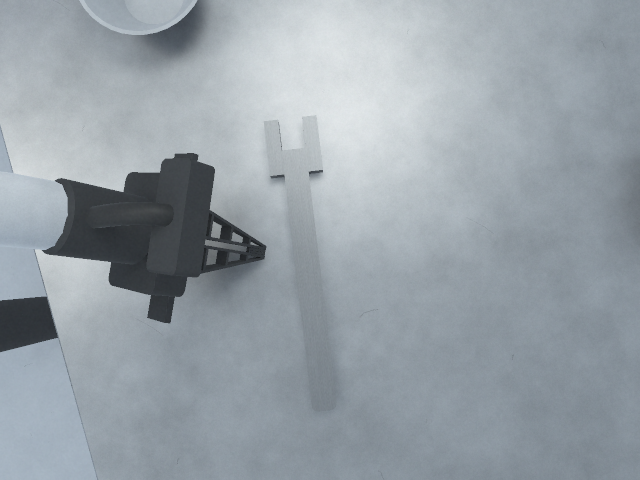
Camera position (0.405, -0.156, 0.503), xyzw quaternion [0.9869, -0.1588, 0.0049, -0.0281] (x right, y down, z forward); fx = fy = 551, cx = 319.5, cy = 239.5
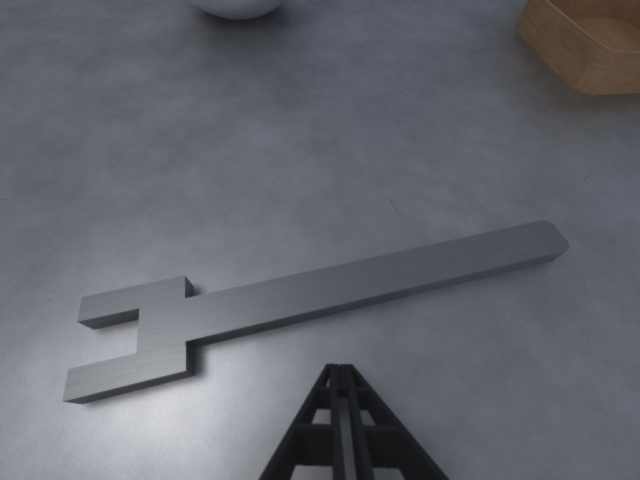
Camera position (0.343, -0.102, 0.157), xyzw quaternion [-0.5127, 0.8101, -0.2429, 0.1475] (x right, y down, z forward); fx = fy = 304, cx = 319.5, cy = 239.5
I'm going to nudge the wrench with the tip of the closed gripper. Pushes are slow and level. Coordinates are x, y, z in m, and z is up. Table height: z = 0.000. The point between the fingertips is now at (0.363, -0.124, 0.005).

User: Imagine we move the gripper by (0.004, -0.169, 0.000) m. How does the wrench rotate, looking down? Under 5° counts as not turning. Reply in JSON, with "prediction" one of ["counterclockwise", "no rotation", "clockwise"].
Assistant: {"prediction": "no rotation"}
